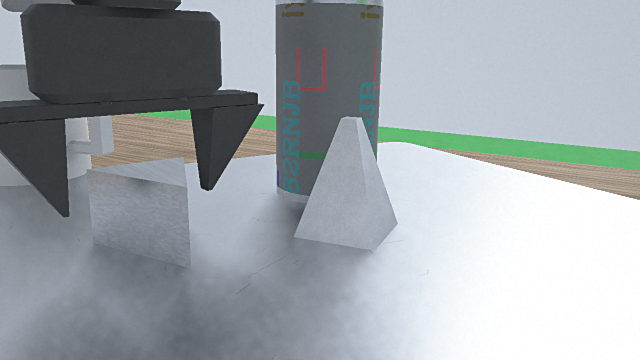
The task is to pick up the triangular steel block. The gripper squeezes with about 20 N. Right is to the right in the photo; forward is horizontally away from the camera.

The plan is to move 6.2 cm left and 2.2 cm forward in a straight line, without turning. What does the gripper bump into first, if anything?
The triangular steel block
